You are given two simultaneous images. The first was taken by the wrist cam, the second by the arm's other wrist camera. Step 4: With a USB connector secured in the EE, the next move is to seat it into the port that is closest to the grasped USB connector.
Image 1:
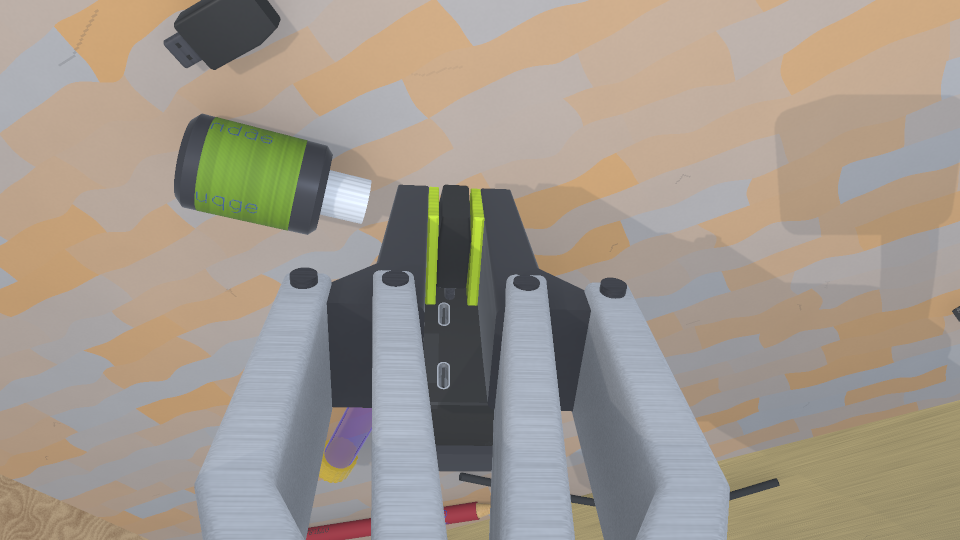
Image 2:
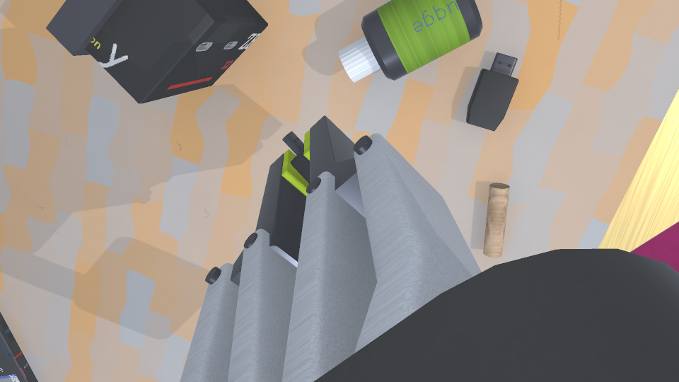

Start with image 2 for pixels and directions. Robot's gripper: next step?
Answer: It's lined up and straight, so guide it straight in.

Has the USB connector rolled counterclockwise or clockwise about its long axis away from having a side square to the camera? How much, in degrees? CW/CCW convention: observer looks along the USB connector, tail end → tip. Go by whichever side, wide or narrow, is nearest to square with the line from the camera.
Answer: Counterclockwise, 18°
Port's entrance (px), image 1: (443,375)
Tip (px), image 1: (449,288)
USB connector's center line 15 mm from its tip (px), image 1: (452,244)
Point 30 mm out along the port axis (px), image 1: (448,307)
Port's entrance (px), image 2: (204,46)
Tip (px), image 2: (286,134)
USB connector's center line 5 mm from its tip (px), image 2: (297,146)
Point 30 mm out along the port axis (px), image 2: (271,118)
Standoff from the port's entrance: 37 mm
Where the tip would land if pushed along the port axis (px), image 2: (204,46)
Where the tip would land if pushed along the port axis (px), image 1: (443,375)
